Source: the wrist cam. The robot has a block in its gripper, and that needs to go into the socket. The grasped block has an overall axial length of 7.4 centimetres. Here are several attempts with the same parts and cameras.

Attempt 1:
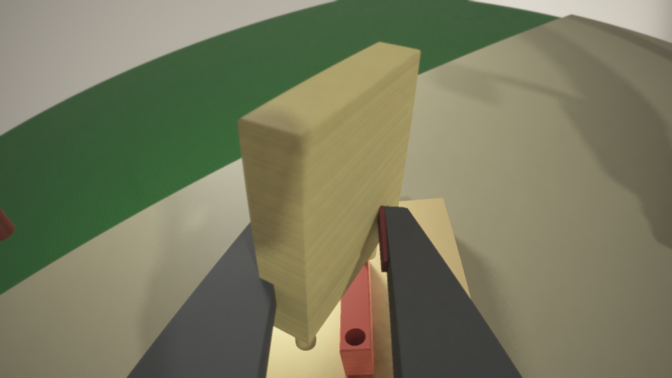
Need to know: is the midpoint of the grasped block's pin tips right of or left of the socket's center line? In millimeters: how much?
left, 5.6 mm
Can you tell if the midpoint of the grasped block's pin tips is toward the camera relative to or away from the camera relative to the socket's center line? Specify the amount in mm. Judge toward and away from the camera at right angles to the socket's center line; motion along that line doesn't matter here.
toward, 5.3 mm
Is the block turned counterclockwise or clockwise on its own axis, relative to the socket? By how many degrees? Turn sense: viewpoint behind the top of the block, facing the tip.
clockwise, 27.1°
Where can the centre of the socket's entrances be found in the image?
[354, 284]
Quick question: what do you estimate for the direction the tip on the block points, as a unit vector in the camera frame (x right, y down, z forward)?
[-0.03, 0.80, 0.60]

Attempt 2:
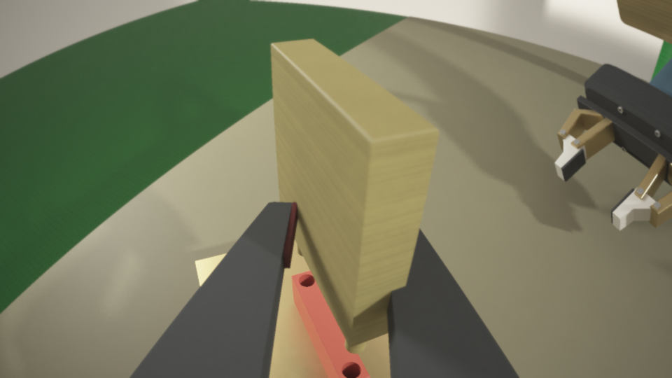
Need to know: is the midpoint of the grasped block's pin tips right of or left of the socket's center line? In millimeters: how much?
right, 0.1 mm
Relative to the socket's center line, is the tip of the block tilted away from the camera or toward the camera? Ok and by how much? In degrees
toward, 0.6°
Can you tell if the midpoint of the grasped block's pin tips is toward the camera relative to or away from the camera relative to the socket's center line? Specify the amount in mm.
0.0 mm
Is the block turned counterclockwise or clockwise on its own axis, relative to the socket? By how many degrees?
0.0°
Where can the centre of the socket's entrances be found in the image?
[327, 322]
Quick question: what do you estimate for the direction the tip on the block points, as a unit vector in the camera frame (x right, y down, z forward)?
[-0.03, 0.80, 0.60]

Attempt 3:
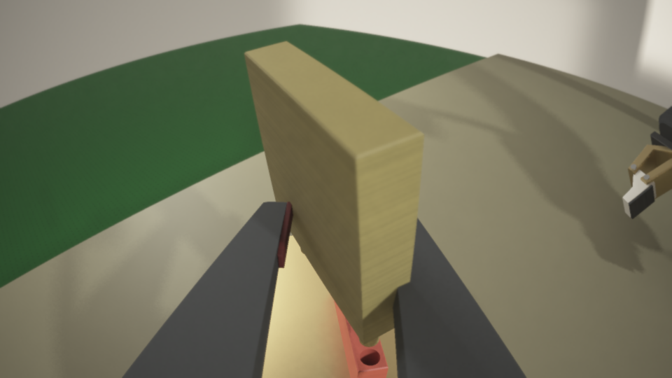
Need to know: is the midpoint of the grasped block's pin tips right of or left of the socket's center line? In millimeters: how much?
left, 7.3 mm
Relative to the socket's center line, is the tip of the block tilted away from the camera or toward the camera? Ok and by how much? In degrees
away, 8.1°
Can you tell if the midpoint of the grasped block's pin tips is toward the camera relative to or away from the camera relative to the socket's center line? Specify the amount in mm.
toward, 0.6 mm
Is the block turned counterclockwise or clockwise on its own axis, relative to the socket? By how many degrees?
counterclockwise, 18.6°
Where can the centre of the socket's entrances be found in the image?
[356, 307]
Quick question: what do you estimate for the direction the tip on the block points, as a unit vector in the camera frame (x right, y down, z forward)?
[0.07, 0.76, 0.65]

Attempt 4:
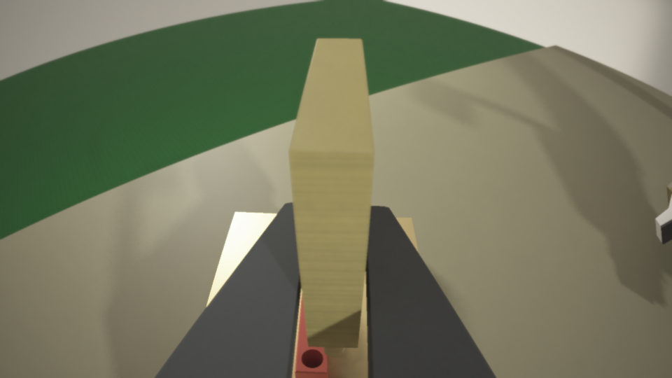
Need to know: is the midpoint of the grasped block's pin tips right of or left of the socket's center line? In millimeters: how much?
right, 6.7 mm
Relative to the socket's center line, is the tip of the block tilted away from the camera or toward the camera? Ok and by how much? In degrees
away, 1.6°
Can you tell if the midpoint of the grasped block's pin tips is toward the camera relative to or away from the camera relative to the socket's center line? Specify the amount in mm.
away, 2.9 mm
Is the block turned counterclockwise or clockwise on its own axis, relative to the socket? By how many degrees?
clockwise, 0.8°
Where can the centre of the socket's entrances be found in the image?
[315, 302]
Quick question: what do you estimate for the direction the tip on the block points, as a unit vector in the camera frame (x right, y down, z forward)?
[0.00, 0.78, 0.62]
